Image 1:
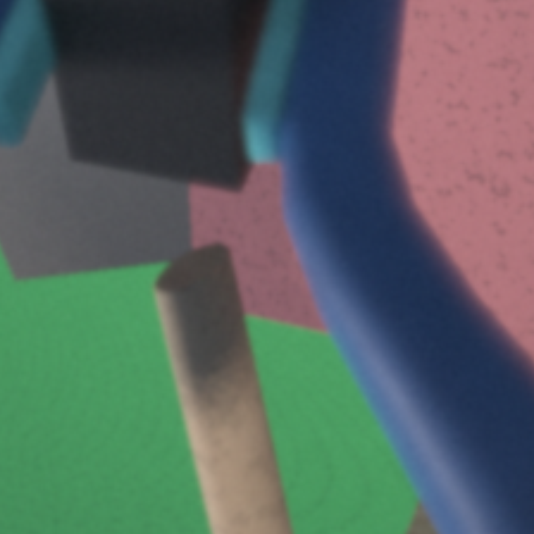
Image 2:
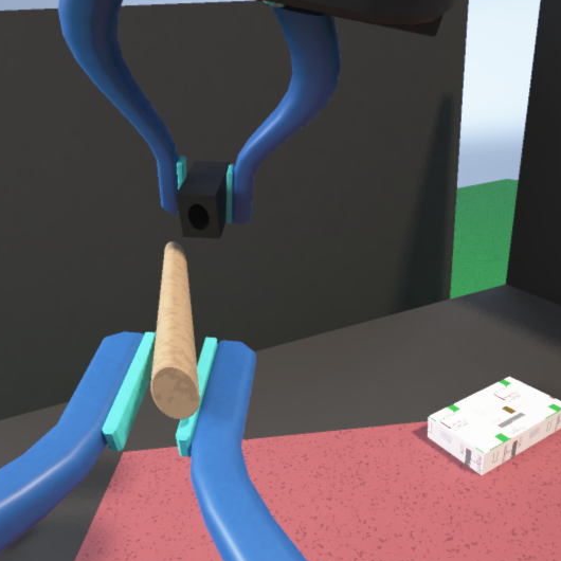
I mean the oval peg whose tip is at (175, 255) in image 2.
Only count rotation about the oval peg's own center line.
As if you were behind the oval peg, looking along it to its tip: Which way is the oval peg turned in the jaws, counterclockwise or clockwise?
Counterclockwise
